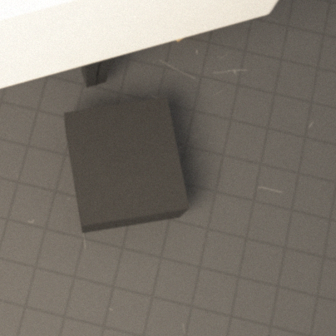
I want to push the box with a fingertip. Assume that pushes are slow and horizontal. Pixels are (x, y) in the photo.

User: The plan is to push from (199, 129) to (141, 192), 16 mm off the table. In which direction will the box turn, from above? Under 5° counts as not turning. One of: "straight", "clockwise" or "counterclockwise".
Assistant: clockwise
